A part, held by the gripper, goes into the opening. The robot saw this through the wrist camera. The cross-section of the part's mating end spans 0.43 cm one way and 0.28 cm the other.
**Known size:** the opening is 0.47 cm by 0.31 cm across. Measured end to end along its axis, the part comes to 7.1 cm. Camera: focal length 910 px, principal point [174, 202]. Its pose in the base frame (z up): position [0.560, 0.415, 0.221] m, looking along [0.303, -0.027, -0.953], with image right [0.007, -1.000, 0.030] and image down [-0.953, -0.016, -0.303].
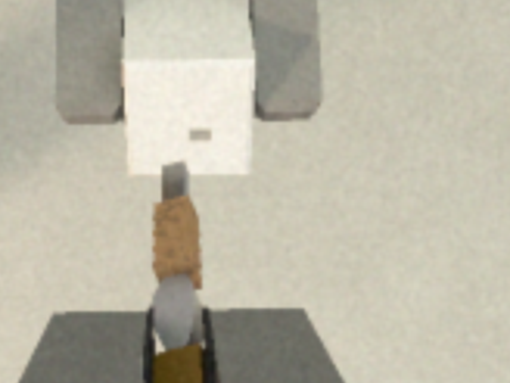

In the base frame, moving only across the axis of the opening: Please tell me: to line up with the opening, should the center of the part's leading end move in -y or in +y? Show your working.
Move right ≈ 5.0 mm, along [0.04, -1.00, 0.06]
Move away from the camera ≈ 8.1 mm, along [-0.54, -0.07, -0.84]
y: 5.0 × -1.0 + 8.1 × -0.07 = -5.6 mm
Answer: -y
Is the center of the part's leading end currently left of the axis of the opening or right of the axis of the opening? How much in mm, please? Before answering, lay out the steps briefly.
Tip at [175, 167], opening at [199, 135]
Gap along the axis ≈ 21.5 mm
Pushed straight in, it lands at [174, 103]
Its miss has a component of 24.2 px left
Scale that way ≈ 4.89 px/mm
Offset = 24.2 / 4.89 = 4.9 mm
Answer: left, 4.9 mm
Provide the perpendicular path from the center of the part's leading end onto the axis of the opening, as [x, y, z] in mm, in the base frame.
[-4.2, -5.5, -6.5]
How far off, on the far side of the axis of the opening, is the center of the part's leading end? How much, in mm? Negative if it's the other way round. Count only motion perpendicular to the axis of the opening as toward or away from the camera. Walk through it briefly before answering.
Tip at [175, 167], opening at [199, 135]
Gap along the axis ≈ 21.5 mm
Pushed straight in, it lands at [174, 103]
Its miss has a component of 32.8 px toward the camera
Scale that way ≈ 4.07 px/mm
Offset = 32.8 / 4.07 = 8.1 mm
Answer: -8.1
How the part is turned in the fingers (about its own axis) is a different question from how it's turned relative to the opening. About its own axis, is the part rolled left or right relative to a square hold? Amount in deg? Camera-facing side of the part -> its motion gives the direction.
Hard to tell from this view: probably between 27° left and 16° right. A closer look or another angle would help.
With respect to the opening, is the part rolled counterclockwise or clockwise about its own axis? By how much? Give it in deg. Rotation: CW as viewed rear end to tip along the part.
Can't tell exactly from this view: probably between 8° clockwise and 34° counterclockwise. I'd look again from closer, or from another side.
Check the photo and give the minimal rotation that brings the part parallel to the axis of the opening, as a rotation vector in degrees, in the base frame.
[0, 0, 0]
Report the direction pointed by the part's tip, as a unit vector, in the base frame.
[0.84, 0.00, -0.55]
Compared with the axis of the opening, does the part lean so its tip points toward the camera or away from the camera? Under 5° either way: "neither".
neither
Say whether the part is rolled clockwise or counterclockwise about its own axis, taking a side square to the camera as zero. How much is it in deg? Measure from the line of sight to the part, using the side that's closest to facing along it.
Hard to tell from this view: somewhere between 12° clockwise and 31° counterclockwise. A closer look or another angle would help.
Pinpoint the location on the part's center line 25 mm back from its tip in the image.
[177, 261]
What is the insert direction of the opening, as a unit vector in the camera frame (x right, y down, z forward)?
[-0.01, -0.63, 0.77]
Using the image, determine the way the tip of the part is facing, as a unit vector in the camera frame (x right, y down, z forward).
[-0.01, -0.63, 0.77]
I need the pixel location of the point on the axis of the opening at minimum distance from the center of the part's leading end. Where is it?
[203, 200]
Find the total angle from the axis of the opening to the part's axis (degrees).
0°
